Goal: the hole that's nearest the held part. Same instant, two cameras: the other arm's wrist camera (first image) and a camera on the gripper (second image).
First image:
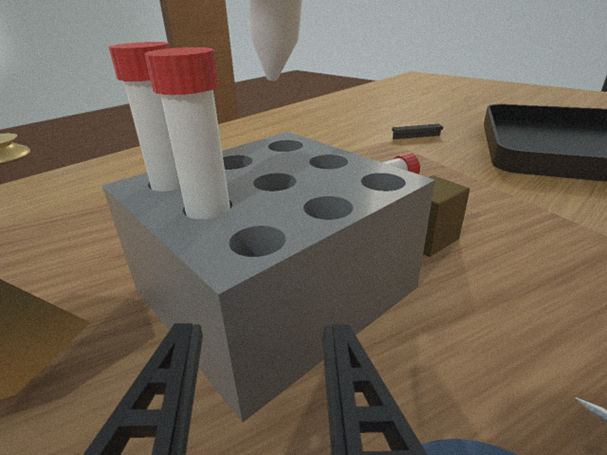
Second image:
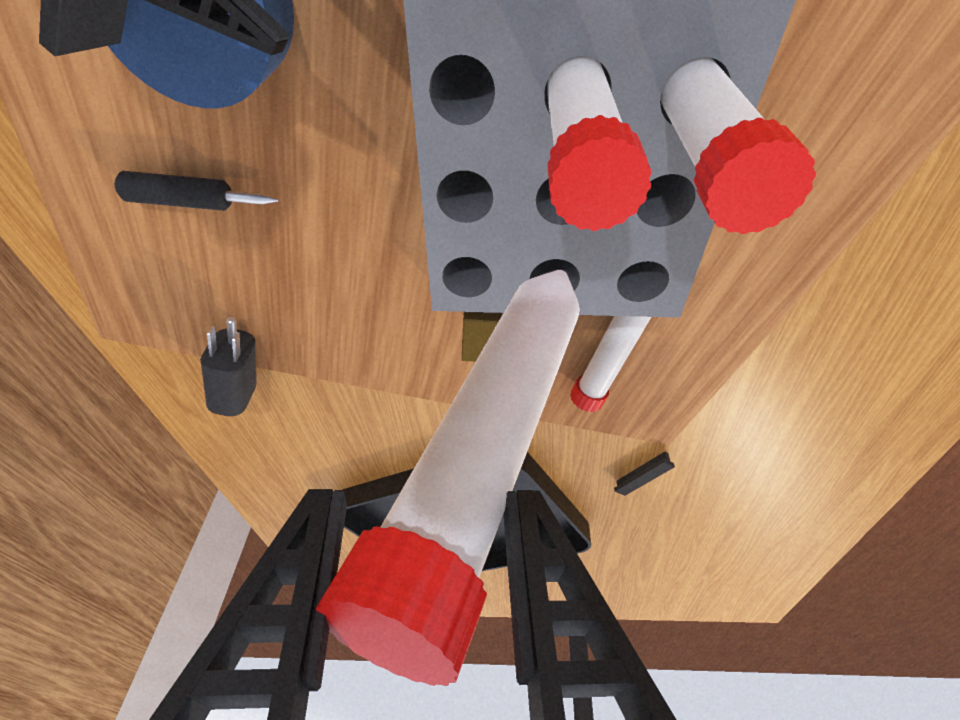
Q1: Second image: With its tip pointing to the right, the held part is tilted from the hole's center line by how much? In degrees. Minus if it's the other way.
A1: 16
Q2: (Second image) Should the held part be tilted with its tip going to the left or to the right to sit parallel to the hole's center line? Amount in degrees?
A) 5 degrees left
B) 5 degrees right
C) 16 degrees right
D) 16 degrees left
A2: D
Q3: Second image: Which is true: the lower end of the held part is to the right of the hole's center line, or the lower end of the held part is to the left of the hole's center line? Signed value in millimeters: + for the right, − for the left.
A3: -3.9
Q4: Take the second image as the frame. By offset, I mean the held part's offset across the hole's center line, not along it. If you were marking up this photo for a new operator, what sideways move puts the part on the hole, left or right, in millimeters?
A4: Right, 3.9 mm
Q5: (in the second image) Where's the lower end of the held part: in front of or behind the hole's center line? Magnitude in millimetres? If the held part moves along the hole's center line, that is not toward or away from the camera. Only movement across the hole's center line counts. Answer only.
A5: 1.6 mm in front
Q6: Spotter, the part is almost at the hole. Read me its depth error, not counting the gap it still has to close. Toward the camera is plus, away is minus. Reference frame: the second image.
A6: +1.6 mm
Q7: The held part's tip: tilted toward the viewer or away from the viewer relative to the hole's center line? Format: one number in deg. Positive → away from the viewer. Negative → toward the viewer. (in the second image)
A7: 9
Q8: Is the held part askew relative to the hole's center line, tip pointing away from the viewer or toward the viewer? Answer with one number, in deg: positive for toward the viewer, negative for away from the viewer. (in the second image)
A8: -9
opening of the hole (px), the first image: [274, 181]
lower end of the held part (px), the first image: [272, 78]
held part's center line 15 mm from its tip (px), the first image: [274, 35]
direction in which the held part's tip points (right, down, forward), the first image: [-0.10, 0.67, 0.74]
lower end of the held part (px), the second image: [560, 276]
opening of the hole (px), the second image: [564, 199]
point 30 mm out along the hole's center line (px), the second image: [571, 251]
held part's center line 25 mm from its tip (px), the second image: [535, 328]
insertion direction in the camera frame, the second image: [0.05, -0.72, 0.69]
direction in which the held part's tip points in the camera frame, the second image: [0.35, -0.61, 0.71]
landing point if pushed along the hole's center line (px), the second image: [552, 197]
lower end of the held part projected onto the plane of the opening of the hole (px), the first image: [279, 185]
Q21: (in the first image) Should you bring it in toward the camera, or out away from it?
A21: Out away from it
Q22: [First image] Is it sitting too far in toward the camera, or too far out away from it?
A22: Too far in toward the camera
